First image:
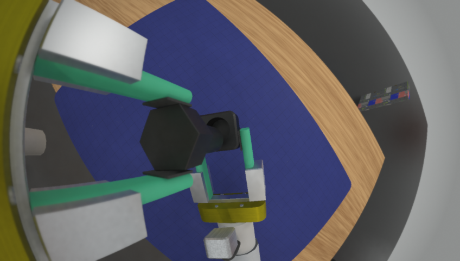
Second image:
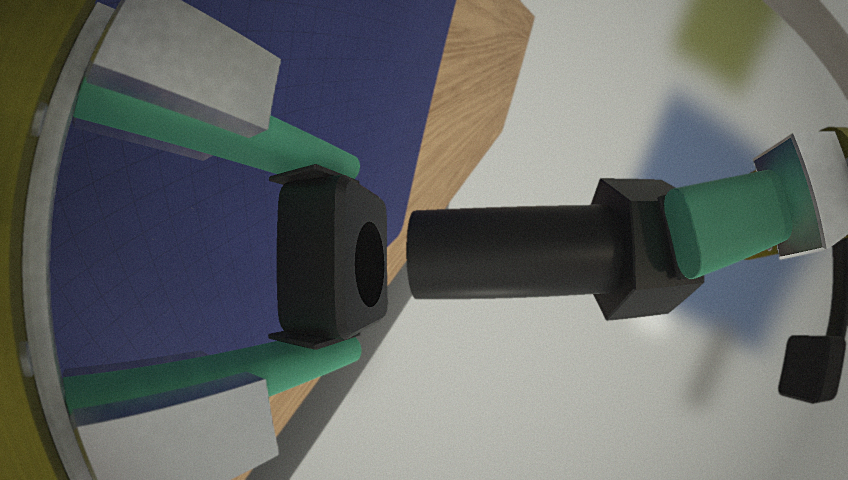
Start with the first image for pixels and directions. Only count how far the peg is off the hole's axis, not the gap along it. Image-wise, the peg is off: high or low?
Low

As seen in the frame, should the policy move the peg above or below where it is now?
Above
